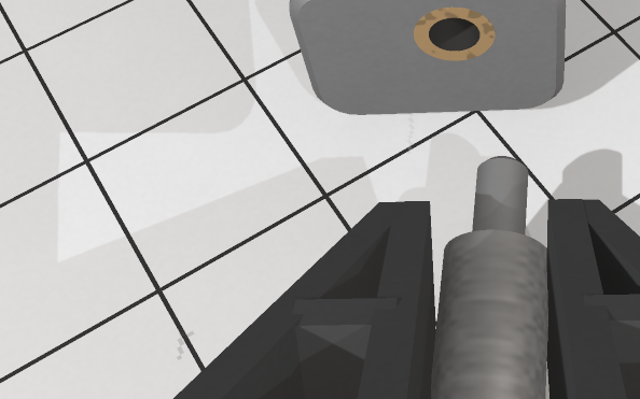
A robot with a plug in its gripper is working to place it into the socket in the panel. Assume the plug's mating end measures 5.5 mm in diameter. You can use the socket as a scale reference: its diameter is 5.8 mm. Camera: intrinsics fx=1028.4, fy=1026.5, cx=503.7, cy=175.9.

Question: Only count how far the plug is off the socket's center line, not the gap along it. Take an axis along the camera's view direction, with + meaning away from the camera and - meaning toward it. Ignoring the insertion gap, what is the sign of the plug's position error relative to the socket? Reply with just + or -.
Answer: +
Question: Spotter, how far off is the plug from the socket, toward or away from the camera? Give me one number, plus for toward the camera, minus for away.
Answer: -5 mm
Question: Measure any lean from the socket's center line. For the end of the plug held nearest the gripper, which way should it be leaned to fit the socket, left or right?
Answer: right
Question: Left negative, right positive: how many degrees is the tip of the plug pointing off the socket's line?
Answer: 4°
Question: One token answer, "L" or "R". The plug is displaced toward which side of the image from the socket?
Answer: R
